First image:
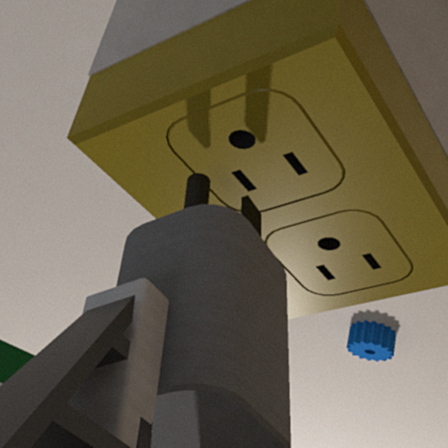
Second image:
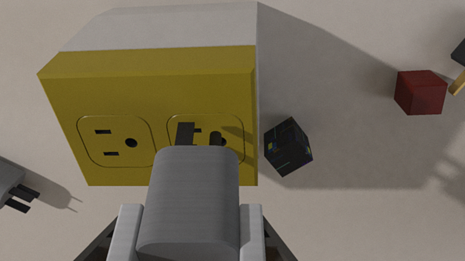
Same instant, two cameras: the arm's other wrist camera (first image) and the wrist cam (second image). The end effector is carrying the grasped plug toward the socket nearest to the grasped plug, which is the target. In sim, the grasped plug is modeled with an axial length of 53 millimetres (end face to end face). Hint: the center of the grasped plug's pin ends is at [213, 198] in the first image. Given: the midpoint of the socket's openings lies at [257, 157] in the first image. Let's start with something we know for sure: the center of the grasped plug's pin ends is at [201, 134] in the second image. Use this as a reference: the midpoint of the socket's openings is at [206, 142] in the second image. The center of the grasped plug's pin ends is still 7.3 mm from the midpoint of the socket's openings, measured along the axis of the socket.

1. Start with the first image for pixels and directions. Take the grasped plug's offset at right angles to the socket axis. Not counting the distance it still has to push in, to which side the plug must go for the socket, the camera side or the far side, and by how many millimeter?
To the camera side, 6.5 mm.

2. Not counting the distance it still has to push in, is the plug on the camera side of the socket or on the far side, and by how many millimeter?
On the far side, 6.5 mm.
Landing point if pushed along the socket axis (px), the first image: [217, 172]

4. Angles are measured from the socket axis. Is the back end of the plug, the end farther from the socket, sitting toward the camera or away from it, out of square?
Toward the camera

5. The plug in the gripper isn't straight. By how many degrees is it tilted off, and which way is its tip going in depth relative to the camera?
7°, tip away from the camera
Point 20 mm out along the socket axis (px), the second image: [200, 174]
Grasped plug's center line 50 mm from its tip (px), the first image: [194, 425]
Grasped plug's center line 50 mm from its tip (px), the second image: [189, 253]

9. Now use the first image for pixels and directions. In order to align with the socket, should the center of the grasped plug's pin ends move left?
No

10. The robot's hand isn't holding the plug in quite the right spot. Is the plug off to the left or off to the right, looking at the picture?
It's off to the left.

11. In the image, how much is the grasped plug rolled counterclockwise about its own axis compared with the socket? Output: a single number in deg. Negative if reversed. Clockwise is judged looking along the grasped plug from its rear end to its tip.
-4

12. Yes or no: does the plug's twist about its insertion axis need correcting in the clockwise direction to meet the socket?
No
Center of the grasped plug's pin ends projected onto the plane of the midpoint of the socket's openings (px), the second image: [203, 123]
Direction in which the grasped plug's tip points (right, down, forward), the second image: [0.00, -0.71, 0.71]
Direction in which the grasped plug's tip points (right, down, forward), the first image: [0.00, -0.71, 0.71]

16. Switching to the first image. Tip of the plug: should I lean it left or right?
Right.

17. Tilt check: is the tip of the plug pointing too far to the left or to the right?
left

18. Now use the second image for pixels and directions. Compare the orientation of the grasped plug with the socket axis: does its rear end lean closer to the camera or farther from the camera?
Farther

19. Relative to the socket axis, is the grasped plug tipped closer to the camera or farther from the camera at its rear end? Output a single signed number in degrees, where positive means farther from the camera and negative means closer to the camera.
6
